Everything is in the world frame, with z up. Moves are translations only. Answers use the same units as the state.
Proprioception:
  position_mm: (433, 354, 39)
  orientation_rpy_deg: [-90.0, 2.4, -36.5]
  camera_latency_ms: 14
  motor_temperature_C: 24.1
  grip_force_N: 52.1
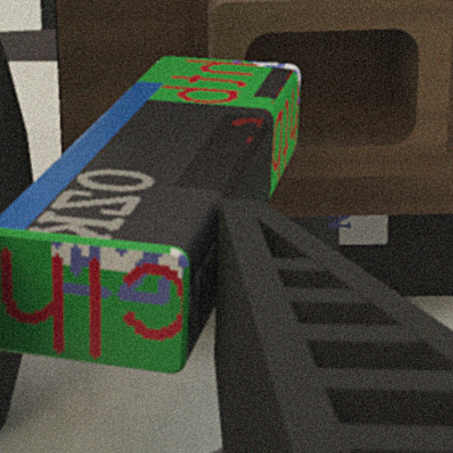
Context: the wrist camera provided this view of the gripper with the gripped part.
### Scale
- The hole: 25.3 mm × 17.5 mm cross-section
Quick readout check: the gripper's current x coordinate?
433
